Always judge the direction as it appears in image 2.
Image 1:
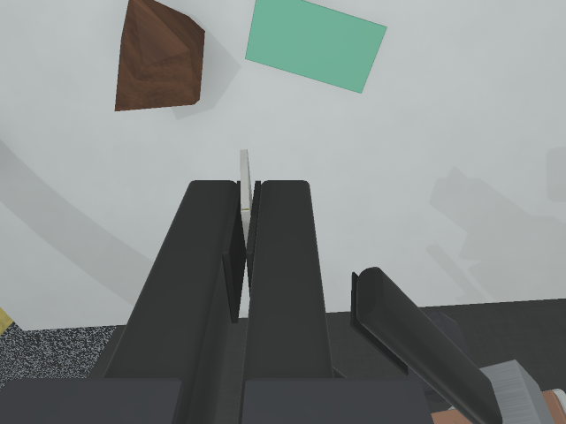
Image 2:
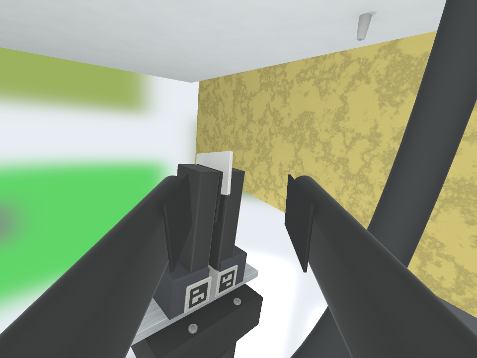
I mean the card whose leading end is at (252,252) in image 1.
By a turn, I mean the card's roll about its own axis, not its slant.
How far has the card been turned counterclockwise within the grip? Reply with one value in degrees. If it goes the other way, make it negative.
-6
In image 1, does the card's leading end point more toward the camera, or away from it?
away
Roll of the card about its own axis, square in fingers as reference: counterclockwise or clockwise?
clockwise
